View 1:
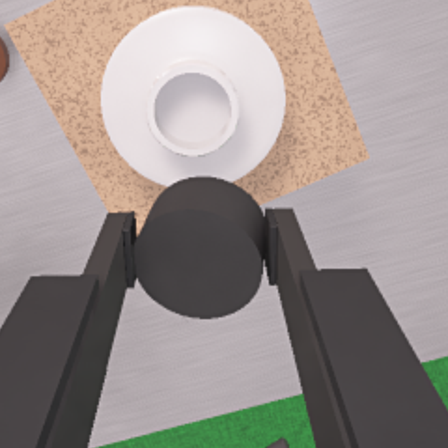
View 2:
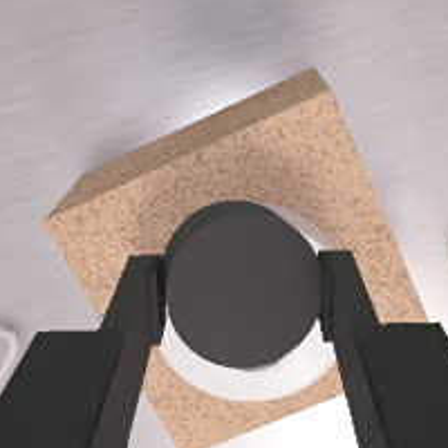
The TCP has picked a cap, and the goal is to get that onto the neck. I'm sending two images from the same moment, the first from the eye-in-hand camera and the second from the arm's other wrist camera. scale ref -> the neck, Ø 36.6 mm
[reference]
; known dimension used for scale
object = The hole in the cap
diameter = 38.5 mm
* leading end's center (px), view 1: [207, 229]
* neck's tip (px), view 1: [192, 111]
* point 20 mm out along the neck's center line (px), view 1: [191, 123]
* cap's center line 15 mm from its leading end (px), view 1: [200, 252]
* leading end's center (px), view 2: [233, 270]
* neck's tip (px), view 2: [251, 334]
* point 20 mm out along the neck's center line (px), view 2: [251, 364]
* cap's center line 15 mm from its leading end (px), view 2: [241, 284]
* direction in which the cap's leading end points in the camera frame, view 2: [-0.17, -0.18, 0.97]
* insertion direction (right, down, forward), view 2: [0.00, -0.33, 0.94]
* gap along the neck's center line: 0.0287 m
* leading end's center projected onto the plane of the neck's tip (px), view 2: [234, 237]
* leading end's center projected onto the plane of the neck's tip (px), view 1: [207, 201]
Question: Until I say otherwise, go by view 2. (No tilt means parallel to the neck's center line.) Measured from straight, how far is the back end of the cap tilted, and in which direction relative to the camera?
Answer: 8°, toward the camera
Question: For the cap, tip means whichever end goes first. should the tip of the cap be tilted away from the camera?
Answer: no
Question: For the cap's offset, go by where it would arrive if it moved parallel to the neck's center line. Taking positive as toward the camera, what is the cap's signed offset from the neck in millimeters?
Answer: +36.7 mm
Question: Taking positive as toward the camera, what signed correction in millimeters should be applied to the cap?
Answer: -36.7 mm
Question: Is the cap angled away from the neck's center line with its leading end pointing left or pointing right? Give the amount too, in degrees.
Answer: left, 9 degrees
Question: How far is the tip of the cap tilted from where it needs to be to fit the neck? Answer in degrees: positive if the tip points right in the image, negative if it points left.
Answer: -9°
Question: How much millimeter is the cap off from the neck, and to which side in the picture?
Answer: 5.8 mm to the left
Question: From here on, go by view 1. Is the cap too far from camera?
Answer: Yes
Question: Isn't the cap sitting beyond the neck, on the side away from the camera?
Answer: Yes
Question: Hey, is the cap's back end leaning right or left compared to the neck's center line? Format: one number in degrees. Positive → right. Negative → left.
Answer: -9
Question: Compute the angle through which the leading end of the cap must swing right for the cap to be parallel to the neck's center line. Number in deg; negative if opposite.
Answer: -9
